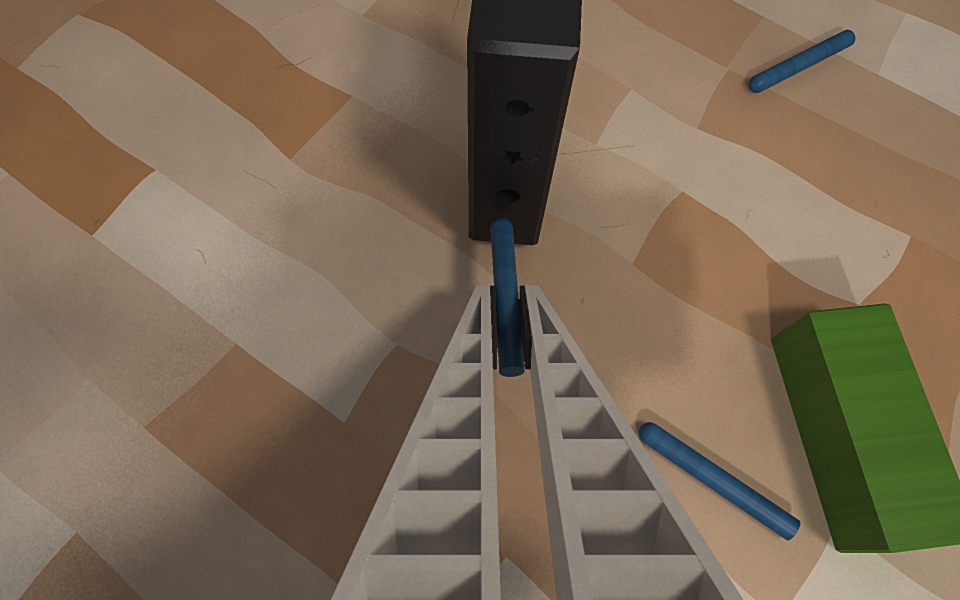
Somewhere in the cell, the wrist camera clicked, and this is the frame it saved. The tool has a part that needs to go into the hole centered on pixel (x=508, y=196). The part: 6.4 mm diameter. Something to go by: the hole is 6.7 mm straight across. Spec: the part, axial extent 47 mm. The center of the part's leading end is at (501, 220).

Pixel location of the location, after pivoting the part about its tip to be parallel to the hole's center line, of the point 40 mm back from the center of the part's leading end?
(489, 352)
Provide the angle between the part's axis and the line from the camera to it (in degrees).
53°
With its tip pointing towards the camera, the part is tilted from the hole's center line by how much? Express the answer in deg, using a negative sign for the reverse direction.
-8
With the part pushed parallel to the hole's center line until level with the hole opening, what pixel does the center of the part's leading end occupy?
(501, 214)
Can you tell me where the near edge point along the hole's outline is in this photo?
(509, 189)
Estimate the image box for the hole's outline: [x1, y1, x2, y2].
[496, 189, 520, 202]
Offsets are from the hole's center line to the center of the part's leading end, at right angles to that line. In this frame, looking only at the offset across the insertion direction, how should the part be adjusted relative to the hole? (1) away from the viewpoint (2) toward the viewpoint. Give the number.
2
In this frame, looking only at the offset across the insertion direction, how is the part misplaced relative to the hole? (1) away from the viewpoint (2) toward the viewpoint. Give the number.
1
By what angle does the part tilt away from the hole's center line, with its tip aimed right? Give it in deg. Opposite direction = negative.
-8
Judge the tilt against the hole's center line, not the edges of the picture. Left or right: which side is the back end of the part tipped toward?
Right
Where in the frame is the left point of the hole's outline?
(496, 195)
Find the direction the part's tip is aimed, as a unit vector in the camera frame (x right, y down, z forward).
[-0.04, -0.87, 0.50]
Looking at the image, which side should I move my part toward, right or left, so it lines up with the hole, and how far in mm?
Right, 1.5 mm
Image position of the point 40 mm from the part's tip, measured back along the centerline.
(510, 345)
